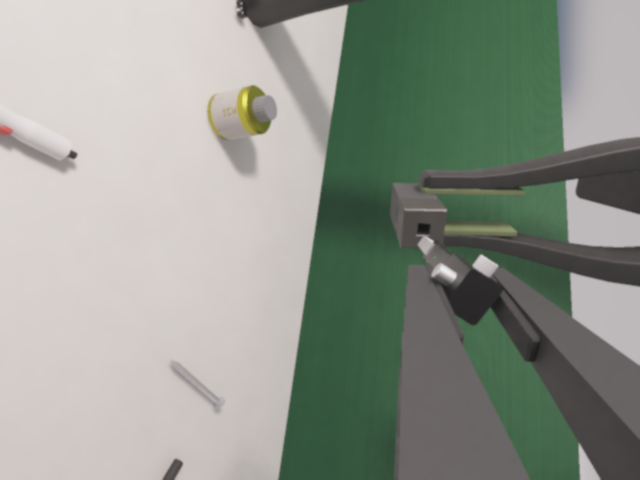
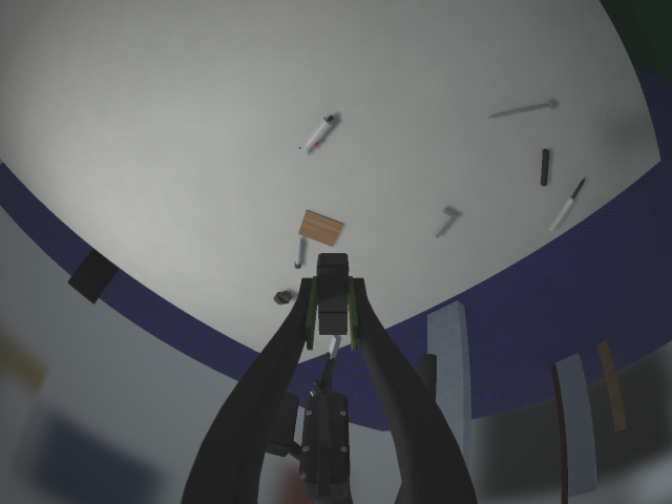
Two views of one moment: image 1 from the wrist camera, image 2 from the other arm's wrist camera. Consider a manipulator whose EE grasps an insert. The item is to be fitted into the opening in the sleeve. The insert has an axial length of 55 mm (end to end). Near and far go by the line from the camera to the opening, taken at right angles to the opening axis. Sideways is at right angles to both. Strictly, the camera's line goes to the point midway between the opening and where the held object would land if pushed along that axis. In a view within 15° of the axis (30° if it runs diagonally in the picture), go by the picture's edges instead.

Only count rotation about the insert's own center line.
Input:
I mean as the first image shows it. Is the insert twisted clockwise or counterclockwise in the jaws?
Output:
Clockwise

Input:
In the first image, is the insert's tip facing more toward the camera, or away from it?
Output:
Away

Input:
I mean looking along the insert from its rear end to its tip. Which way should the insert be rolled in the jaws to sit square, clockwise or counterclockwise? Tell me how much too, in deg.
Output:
Counterclockwise, 31°

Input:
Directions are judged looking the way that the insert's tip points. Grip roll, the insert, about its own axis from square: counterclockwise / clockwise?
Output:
Clockwise
